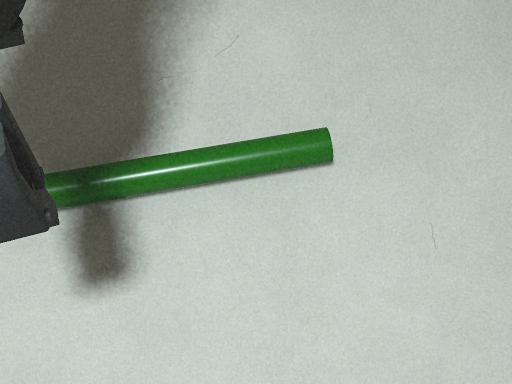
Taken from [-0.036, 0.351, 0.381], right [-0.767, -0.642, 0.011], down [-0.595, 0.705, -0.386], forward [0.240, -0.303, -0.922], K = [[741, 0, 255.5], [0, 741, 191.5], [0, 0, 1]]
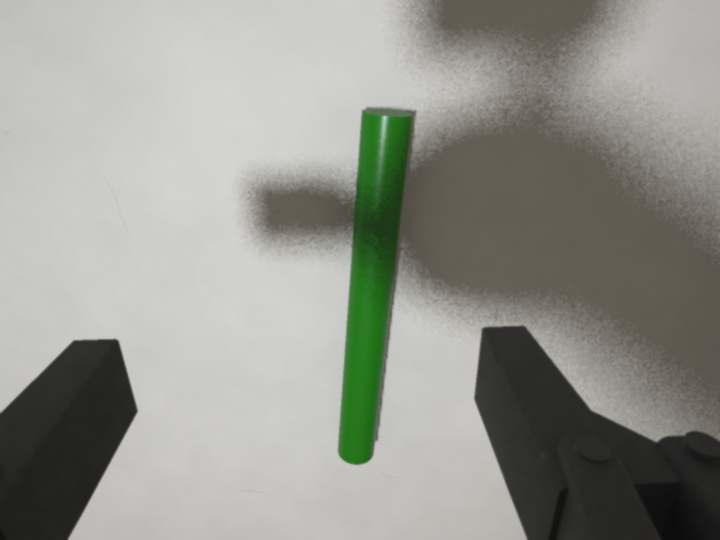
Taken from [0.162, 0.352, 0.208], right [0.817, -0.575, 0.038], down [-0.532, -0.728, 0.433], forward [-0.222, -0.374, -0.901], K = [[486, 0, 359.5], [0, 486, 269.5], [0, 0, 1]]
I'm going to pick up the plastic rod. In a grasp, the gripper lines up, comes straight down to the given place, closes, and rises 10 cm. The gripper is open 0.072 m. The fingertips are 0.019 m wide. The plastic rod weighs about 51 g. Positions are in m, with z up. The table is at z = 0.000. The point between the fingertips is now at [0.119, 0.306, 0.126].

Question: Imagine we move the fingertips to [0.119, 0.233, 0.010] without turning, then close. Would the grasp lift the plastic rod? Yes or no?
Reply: Yes

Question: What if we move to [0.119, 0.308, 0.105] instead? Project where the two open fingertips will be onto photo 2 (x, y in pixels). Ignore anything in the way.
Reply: [156, 315] and [450, 306]

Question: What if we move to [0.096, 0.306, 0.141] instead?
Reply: [11, 484] and [392, 469]

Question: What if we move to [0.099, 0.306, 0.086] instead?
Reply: [135, 321] and [383, 313]
